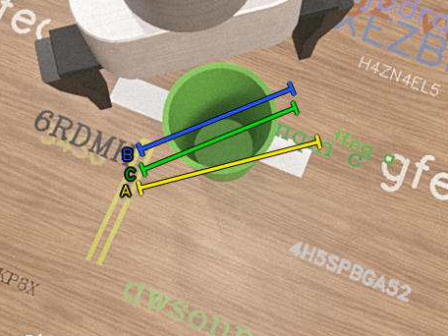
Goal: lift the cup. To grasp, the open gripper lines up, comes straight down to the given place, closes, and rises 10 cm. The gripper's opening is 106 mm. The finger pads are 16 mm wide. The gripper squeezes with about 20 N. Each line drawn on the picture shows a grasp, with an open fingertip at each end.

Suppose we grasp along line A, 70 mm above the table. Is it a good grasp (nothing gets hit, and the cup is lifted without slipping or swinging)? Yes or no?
No
